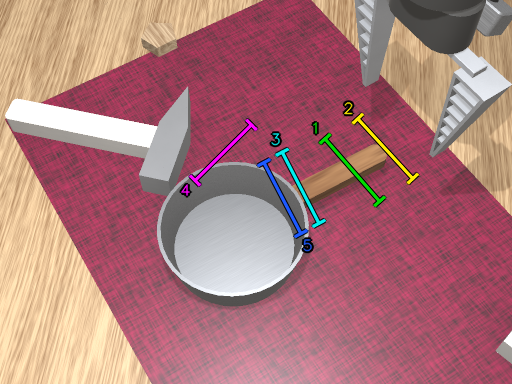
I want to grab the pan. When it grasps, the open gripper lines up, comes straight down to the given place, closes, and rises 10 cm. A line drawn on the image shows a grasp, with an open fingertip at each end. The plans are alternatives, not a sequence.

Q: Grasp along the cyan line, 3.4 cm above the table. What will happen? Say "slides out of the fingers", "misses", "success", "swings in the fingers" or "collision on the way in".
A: swings in the fingers

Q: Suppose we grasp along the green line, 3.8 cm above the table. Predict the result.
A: It swings in the fingers, since they grip too far from its center of mass.
